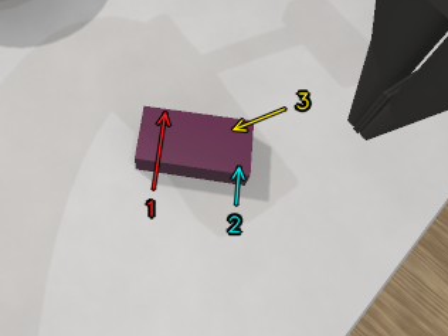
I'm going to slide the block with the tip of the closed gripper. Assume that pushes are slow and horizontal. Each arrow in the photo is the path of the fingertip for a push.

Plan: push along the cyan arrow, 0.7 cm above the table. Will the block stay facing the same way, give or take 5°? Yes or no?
No
